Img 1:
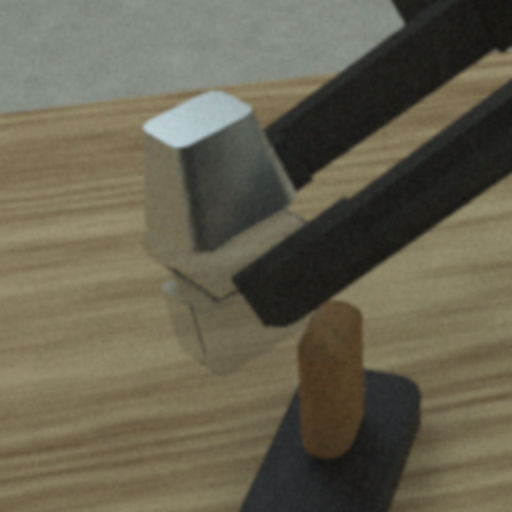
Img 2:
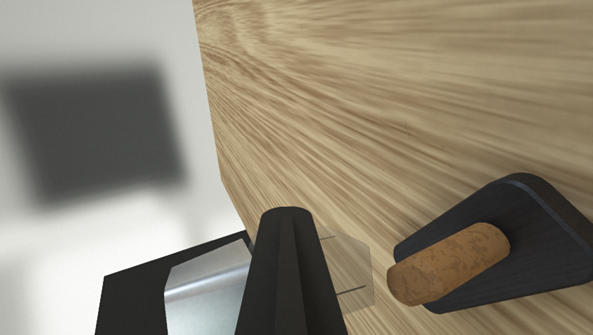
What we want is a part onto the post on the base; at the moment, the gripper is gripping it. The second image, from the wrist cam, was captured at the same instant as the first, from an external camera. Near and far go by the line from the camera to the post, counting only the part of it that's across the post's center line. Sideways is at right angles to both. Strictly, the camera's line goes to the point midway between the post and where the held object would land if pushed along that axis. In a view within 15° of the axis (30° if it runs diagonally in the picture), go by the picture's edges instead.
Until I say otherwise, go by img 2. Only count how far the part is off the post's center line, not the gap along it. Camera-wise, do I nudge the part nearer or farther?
nearer

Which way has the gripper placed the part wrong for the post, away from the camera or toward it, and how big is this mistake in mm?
Away from the camera, 14.0 mm.

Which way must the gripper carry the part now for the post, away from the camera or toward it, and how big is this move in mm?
Toward the camera, 14.0 mm.

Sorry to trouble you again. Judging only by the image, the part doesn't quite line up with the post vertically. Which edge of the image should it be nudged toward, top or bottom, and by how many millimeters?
Bottom, 13.8 mm

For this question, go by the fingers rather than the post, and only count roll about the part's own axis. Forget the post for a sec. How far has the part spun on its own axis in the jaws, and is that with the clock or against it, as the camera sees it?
14 degrees against the clock

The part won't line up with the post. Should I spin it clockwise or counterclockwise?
Spin it 35° counterclockwise.

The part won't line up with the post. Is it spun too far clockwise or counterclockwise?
It's spun 35° too far clockwise.

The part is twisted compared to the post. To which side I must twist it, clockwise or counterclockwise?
Counterclockwise

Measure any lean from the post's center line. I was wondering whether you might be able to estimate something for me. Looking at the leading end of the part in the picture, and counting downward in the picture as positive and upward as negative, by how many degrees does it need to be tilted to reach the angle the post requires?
-8°

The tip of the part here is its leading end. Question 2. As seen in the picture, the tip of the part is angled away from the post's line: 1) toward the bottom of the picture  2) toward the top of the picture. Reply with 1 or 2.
1

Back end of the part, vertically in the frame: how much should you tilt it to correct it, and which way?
8°, down
